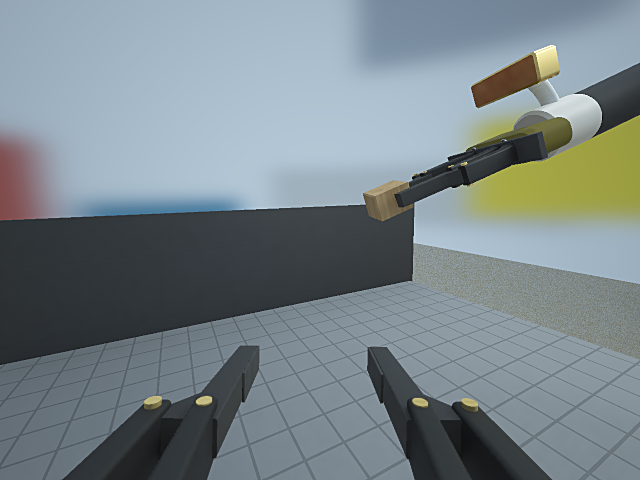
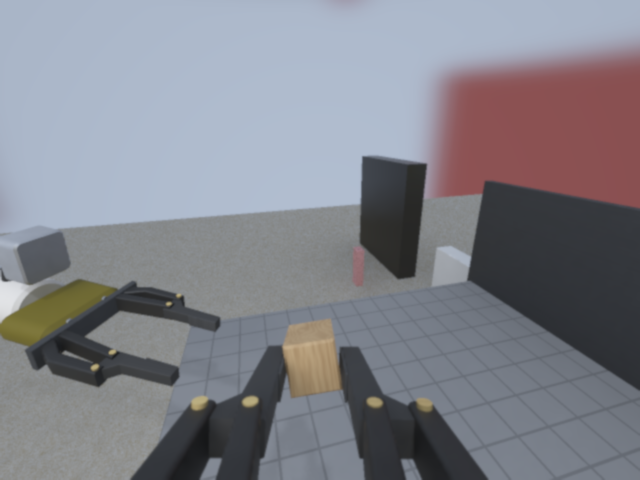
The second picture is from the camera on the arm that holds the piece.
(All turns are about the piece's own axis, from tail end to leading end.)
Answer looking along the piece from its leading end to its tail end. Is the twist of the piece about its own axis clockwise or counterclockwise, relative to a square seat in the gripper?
Clockwise
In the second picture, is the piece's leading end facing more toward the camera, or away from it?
Away
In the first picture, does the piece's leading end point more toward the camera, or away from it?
Toward
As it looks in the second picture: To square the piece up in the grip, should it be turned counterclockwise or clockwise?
Clockwise
